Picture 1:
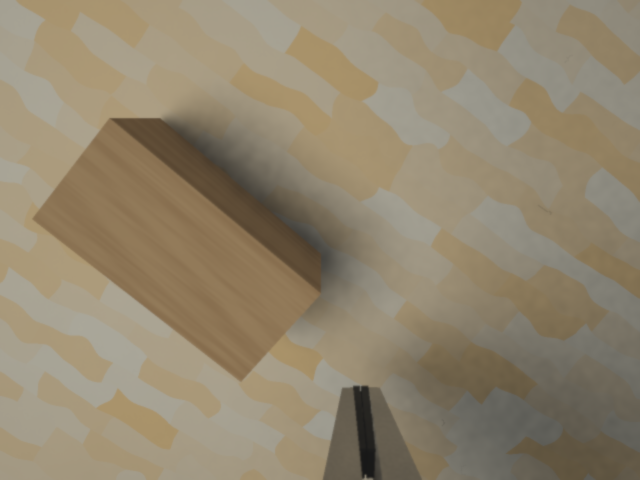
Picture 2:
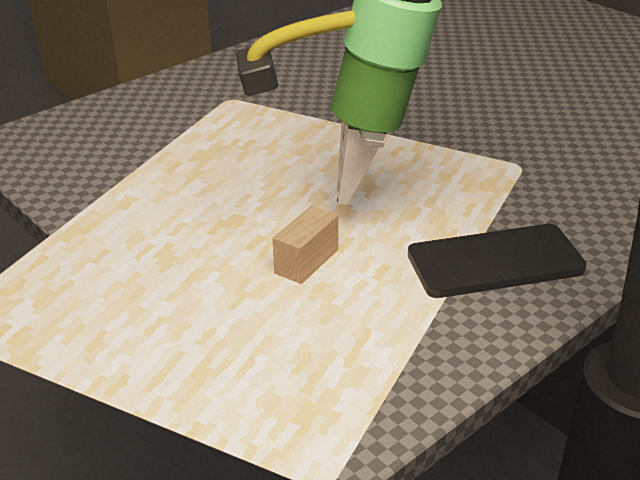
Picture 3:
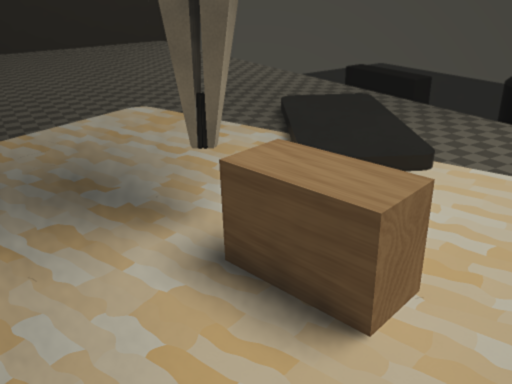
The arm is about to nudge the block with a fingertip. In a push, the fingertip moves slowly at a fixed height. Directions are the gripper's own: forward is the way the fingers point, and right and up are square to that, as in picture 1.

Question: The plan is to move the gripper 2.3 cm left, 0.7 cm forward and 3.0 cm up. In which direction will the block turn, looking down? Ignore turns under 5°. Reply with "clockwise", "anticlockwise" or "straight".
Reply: anticlockwise

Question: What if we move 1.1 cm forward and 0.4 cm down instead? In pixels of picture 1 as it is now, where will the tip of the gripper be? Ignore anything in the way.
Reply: (357, 381)

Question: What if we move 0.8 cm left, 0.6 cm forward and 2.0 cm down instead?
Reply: (330, 435)

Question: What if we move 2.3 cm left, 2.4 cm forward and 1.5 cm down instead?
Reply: (281, 383)

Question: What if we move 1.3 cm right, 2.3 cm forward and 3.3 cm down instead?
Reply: (392, 428)

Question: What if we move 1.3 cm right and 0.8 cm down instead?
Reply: (405, 421)
